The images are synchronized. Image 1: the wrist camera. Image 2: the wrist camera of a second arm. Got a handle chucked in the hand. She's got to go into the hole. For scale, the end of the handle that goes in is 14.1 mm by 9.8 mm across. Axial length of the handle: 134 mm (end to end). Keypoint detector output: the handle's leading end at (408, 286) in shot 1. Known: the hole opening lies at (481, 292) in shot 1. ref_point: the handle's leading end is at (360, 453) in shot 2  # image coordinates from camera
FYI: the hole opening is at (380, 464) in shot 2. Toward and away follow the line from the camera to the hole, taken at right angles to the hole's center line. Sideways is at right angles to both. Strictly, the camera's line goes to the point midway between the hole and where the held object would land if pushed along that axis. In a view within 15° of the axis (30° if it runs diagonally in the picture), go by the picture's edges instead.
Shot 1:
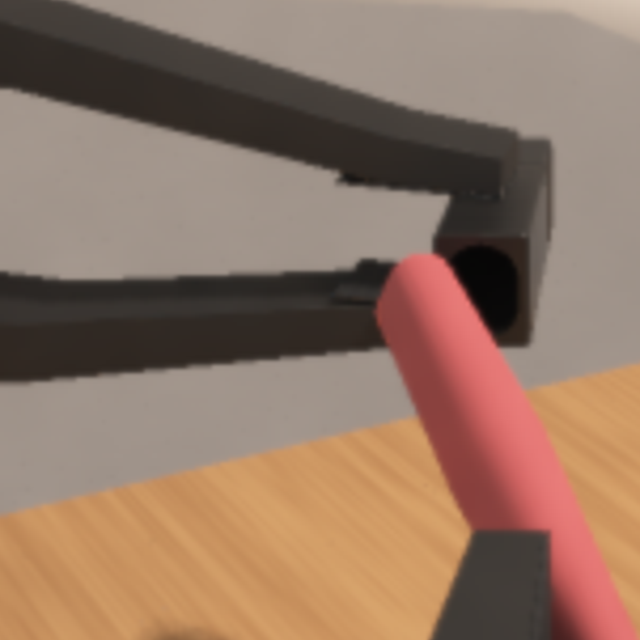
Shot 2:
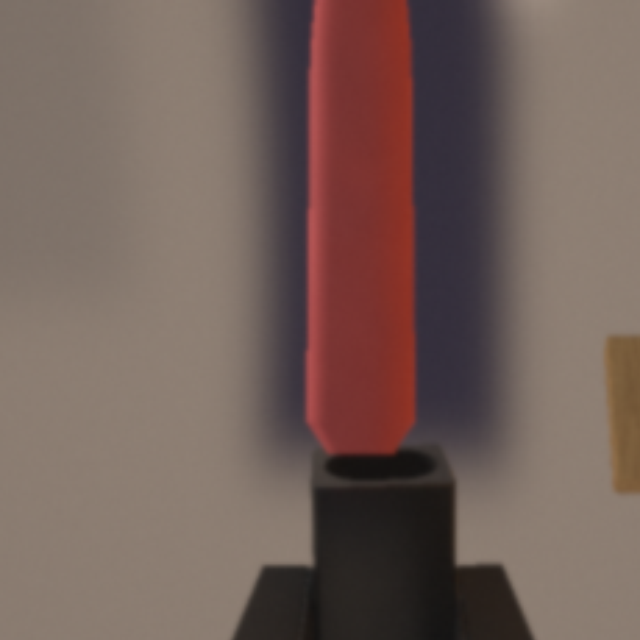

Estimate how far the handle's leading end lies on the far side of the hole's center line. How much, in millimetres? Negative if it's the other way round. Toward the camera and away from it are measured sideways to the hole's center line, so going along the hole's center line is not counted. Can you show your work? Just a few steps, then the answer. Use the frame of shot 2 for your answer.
Shot 2: leading end at (360, 453), hole at (380, 464)
Shot 1: leading end at (408, 286), hole at (481, 292)
Let g be the gap along the axis, d the offset away from shot 2's camera, and s the offset to the right in shot 2
s ≈ -2.7 mm
In shot 2 it looks 1.4 mm out along the axis: 0.93 g + 0.37 d = 1.4
In shot 1 it looks -10.9 mm across the axis (right is positive): 0.97 d + 0.23 s = -10.9
Solving: g = 5.7 mm, d = -10.6 mm
=> -10.6
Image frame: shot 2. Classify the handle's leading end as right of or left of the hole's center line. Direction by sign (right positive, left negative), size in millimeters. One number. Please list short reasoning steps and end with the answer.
Leading end at (360, 453), hole at (380, 464)
Gap along the axis ≈ 5.7 mm
Pushed straight in, it lands at (361, 495)
Its miss has a component of 20.0 px left
Scale that way ≈ 7.45 px/mm
Offset = 20.0 / 7.45 = 2.7 mm
=> -2.7
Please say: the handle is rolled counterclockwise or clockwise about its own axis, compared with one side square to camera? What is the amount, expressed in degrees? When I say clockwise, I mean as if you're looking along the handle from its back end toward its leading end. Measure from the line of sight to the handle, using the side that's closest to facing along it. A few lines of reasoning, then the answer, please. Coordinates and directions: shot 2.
Across its leading end, its midline runs from (330, 453) to (391, 453)
Square to the camera, that would run from (327, 453) to (393, 453)
So it's rolled about 24° clockwise
=> 24 degrees clockwise
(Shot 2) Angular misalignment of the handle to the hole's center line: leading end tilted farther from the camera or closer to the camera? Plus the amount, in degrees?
21 degrees closer
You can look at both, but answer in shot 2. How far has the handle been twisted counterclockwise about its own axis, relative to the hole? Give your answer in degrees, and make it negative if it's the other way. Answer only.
-26
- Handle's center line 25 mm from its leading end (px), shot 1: (445, 357)
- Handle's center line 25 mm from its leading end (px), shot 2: (360, 261)
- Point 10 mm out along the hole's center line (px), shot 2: (380, 395)
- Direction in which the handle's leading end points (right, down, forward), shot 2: [0.01, 0.99, -0.17]
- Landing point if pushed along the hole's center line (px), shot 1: (415, 272)
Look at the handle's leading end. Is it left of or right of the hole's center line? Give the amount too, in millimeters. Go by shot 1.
10.9 mm left
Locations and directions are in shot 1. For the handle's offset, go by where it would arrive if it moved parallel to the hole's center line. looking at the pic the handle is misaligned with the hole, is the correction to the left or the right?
to the right
